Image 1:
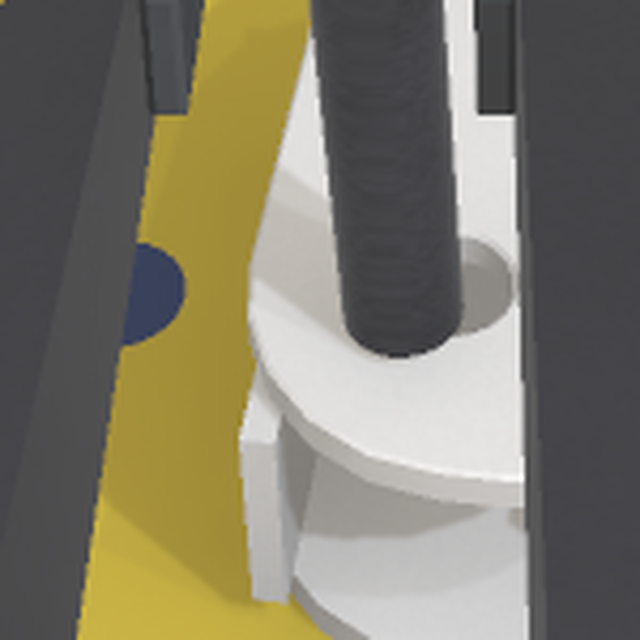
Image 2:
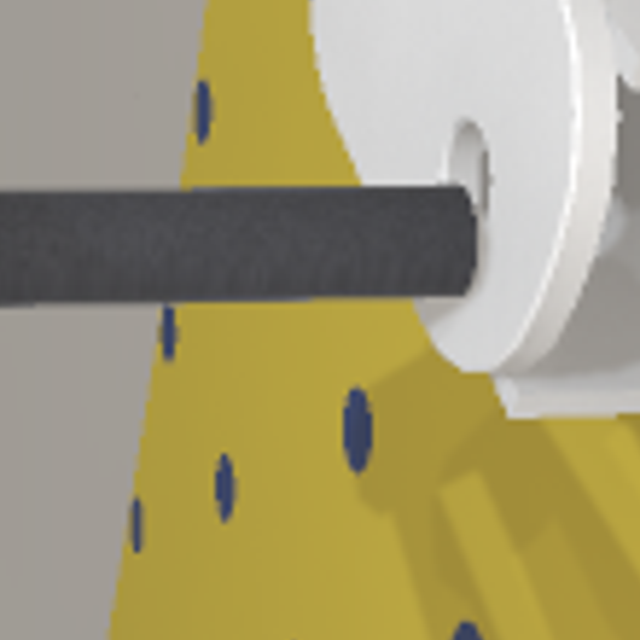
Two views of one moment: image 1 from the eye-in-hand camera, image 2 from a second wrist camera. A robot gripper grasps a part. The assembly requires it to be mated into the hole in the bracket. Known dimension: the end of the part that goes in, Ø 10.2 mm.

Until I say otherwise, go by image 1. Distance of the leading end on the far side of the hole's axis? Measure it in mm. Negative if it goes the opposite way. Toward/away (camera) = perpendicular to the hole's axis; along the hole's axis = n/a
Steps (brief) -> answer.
Image 1: leading end at (403, 309), hole at (449, 280)
Image 2: leading end at (458, 240), hole at (464, 181)
Let g be the gap along the axis, d the offset away from image 1's camera, and s the offset to the right in image 1
s ≈ -3.9 mm
In image 1 it looks -2.3 mm out along the axis: 0.64 g + 0.77 d + 0.01 s = -2.3
In image 2 it looks 0.4 mm out along the axis: 0.92 g + 0.35 d - 0.19 s = 0.4
Solving: g = 1.1 mm, d = -3.8 mm
Answer: -3.8
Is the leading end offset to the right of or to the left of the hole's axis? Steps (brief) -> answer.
Leading end at (403, 309), hole at (449, 280)
Gap along the axis ≈ 1.1 mm
Pushed straight in, it lands at (403, 318)
Its miss has a component of 46.6 px left
Scale that way ≈ 11.82 px/mm
Offset = 46.6 / 11.82 = 3.9 mm
Answer: left
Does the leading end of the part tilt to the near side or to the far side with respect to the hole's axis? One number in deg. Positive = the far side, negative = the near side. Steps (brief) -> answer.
Leading end at (403, 309)
30 mm back along its center line: (379, 40)
If it were straight, that would be at (398, 51)
The difference has a component of 11.9 px to the far side
At about 9.33 px/mm, that's 11.9 / 9.33 = 1.3 mm
Its rear end leans asin(1.3 / 30) = 2° that way, so its leading end points to the near side
Answer: -2
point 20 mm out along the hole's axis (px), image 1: (449, 115)
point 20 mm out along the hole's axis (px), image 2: (257, 179)
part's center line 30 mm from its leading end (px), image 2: (134, 246)
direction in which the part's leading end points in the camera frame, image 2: [1.00, -0.01, 0.05]
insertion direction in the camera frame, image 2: [0.99, 0.01, 0.11]
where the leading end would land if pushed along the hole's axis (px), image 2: (470, 240)
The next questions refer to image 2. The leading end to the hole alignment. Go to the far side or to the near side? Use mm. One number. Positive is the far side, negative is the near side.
1.5
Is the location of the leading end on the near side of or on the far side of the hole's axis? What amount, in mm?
near side, 1.5 mm
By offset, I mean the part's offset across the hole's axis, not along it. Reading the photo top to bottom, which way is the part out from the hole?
Toward the bottom
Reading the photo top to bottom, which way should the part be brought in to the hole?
Toward the top
